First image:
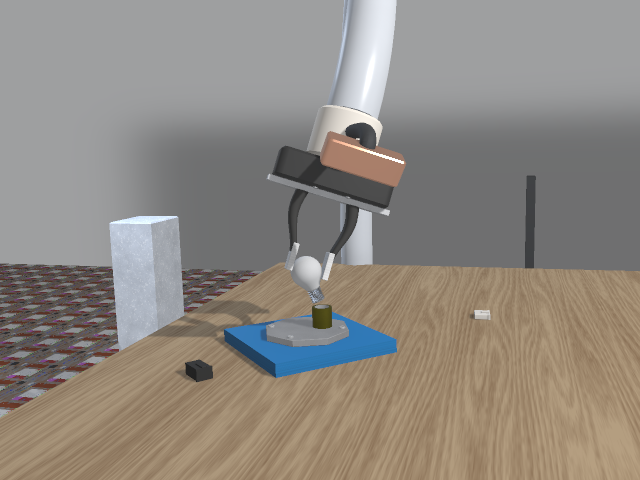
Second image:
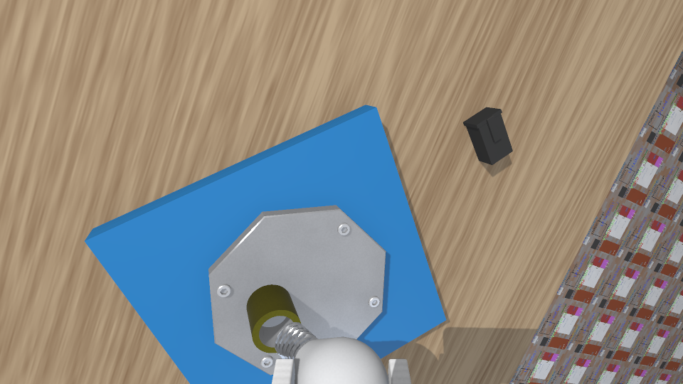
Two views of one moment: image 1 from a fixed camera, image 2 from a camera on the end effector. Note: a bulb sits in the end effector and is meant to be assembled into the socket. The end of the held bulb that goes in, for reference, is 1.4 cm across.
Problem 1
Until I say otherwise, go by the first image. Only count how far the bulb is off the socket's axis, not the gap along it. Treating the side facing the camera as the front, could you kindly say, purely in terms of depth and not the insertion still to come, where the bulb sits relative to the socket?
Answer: In front of it
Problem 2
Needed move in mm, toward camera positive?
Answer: -1.8 mm
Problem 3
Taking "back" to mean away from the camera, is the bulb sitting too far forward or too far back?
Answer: too far forward
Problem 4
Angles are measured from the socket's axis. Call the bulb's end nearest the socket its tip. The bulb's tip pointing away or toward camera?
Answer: away
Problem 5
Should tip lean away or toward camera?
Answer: toward
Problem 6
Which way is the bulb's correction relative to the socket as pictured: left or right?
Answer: Right
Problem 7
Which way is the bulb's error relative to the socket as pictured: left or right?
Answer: Left
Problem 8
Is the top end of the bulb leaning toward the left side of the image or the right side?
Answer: Left side
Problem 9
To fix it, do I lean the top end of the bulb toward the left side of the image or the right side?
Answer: Right side
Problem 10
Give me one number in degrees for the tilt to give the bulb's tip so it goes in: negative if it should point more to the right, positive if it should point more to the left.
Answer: +21°
